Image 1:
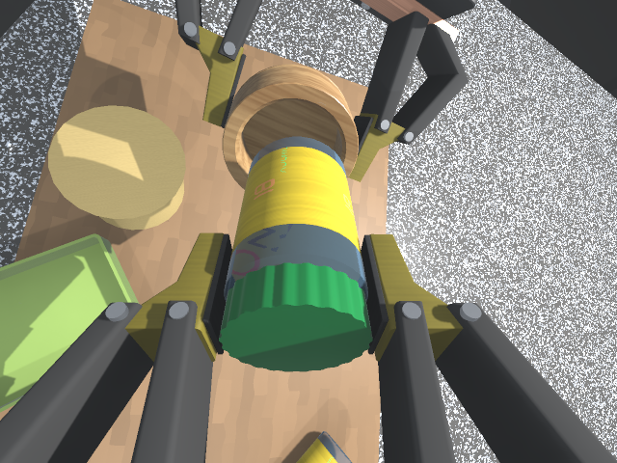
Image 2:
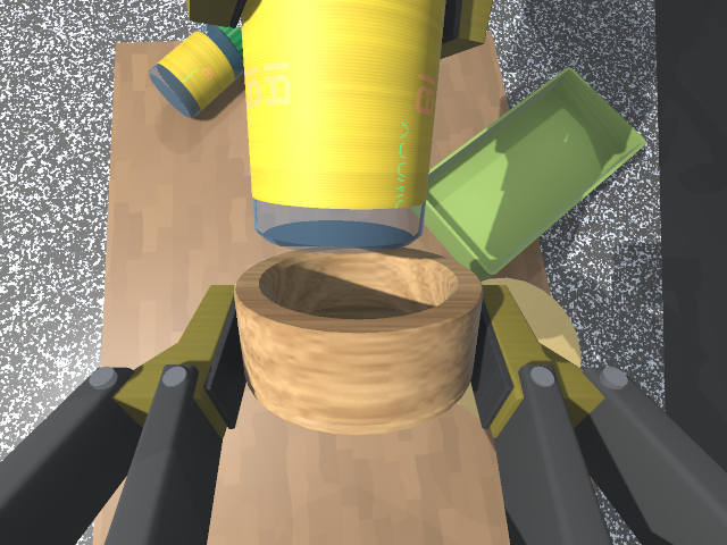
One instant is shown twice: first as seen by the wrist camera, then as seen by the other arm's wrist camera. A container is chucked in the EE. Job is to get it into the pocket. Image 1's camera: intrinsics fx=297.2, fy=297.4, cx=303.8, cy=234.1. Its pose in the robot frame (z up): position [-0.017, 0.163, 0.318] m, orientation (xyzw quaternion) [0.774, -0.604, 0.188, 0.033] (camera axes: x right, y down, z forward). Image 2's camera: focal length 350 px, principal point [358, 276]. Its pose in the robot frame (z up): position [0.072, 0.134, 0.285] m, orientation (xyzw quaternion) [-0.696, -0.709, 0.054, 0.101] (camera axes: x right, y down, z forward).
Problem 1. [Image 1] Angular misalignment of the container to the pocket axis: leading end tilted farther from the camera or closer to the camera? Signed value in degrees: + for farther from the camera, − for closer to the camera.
-0.1
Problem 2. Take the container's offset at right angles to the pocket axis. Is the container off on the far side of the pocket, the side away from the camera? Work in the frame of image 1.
Yes
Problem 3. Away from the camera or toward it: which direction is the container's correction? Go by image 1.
Toward the camera.
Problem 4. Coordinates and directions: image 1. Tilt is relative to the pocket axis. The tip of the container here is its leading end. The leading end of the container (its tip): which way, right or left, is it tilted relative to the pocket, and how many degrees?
Right, 2.3°
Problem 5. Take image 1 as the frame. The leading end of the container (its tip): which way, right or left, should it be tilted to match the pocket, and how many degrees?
Left, 2.3°
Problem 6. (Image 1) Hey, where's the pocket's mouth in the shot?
[291, 154]
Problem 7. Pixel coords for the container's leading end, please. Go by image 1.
[297, 179]
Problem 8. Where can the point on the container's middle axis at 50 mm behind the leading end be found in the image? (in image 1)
[296, 265]
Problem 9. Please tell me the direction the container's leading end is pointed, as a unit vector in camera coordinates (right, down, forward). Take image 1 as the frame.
[-0.01, -0.72, 0.70]
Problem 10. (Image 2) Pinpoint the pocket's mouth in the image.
[358, 274]
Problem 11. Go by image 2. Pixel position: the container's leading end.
[339, 233]
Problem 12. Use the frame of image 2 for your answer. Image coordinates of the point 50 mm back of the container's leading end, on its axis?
[343, 11]
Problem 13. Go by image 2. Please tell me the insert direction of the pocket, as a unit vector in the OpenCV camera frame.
[0.00, 0.94, 0.35]
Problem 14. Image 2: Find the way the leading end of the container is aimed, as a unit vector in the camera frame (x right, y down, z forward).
[-0.04, 0.94, 0.33]
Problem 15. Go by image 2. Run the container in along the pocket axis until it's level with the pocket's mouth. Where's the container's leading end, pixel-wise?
[340, 268]
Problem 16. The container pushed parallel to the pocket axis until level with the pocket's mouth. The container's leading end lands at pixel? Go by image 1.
[296, 167]
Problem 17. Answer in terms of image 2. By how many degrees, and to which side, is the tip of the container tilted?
2.1° to the left
